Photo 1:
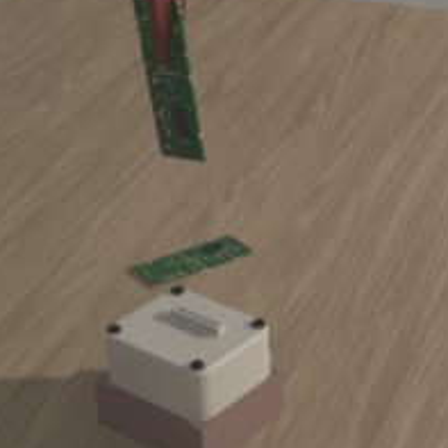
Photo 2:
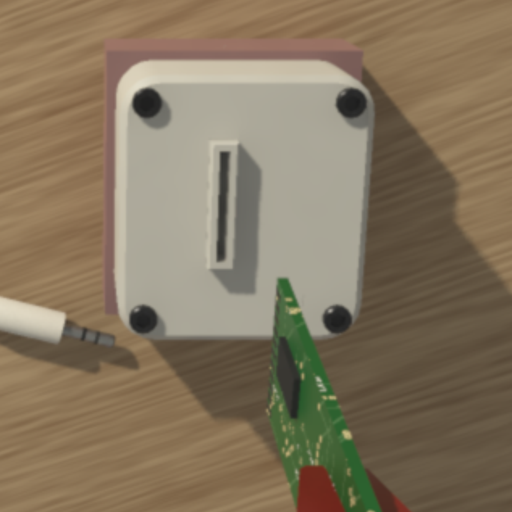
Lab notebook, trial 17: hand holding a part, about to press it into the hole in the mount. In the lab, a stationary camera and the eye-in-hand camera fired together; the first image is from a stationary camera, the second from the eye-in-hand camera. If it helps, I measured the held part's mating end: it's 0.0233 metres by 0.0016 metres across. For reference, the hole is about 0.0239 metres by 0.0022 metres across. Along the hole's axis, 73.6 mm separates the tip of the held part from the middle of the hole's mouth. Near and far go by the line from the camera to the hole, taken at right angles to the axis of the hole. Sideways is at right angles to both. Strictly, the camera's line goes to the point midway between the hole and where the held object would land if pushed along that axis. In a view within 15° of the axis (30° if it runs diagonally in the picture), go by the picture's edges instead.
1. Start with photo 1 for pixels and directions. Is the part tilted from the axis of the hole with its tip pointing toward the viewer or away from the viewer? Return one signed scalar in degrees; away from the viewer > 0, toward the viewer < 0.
-5
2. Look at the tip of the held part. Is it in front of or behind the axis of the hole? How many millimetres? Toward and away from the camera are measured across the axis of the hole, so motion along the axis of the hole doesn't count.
behind, 2 mm
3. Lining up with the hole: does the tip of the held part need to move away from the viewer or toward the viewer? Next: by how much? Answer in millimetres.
toward, 2 mm
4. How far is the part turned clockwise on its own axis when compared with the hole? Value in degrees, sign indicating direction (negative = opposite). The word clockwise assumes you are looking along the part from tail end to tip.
0
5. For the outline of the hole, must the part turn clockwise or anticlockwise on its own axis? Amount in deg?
0°
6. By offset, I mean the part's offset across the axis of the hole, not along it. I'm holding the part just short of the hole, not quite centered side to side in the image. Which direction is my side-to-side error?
Leftward.
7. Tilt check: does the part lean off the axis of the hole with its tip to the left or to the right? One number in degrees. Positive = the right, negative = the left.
+7
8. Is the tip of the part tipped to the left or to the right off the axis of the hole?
right
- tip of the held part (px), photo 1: (183, 158)
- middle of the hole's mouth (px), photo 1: (197, 316)
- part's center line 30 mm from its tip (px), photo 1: (170, 86)
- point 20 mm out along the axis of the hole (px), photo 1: (196, 276)
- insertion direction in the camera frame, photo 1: [-0.03, 0.79, 0.61]
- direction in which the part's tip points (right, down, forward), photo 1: [0.10, 0.83, 0.56]
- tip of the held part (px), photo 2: (276, 345)
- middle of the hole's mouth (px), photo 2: (223, 207)
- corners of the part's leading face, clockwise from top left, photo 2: (276, 276), (287, 276), (276, 409), (266, 410)
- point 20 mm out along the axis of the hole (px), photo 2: (234, 232)
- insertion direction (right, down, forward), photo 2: [0.00, -0.30, 0.96]
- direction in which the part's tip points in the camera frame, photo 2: [-0.02, -0.43, 0.90]
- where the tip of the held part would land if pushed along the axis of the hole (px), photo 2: (222, 224)
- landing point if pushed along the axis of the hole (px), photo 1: (191, 313)
